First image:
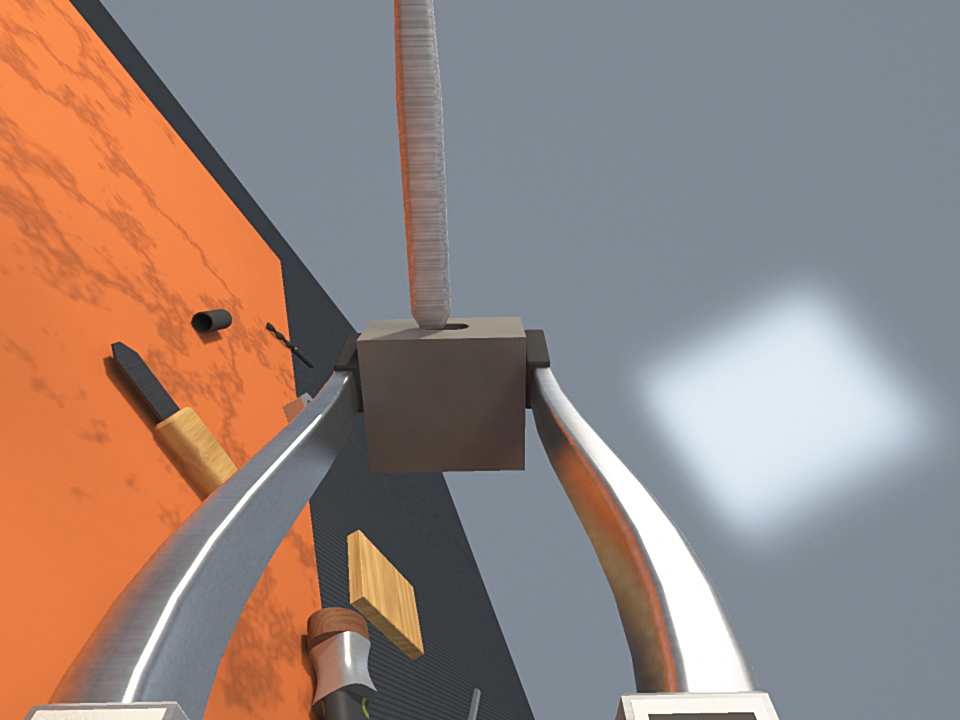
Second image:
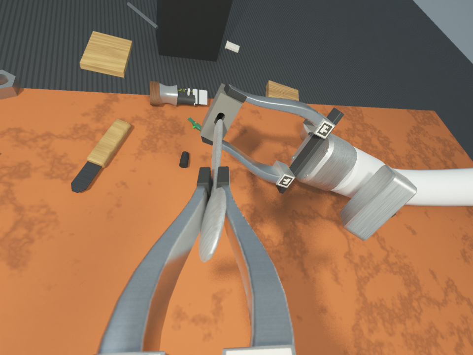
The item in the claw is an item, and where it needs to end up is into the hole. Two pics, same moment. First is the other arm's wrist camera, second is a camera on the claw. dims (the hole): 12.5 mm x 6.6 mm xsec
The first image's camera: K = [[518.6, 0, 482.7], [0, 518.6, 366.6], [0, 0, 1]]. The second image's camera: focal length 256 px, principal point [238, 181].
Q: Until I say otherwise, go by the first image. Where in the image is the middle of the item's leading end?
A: [432, 327]
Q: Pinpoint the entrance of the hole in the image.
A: [445, 326]
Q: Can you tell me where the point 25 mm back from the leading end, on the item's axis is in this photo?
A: [426, 232]
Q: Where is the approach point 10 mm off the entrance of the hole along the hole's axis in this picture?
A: [444, 290]
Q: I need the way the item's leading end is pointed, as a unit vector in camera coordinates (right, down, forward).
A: [0.02, 0.94, 0.34]
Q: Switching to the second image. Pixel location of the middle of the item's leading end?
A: [218, 123]
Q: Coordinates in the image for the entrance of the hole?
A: [219, 119]
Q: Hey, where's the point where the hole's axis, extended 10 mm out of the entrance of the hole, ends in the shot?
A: [219, 123]
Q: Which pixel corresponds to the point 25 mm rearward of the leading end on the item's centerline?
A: [218, 134]
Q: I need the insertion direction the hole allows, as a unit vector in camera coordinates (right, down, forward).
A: [-0.04, -0.53, 0.85]
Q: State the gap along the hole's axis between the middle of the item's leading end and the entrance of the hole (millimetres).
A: 0
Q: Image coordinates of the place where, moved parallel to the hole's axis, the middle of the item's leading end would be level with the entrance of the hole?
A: [218, 123]
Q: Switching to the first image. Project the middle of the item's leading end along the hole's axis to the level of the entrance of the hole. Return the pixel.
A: [432, 328]
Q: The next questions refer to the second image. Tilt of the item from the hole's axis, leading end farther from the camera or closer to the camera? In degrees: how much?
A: 0 deg
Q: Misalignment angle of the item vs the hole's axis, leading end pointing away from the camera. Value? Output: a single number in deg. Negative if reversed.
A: 0
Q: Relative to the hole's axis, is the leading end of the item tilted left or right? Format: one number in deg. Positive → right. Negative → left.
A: 0
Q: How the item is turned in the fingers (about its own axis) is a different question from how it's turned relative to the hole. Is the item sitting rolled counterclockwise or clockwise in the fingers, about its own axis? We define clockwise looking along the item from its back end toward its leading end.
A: Clockwise
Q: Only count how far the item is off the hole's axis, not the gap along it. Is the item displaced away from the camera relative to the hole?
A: Yes
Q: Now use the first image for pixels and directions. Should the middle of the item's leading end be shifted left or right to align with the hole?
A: Right
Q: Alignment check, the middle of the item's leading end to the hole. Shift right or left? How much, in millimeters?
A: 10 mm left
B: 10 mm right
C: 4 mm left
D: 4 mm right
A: D
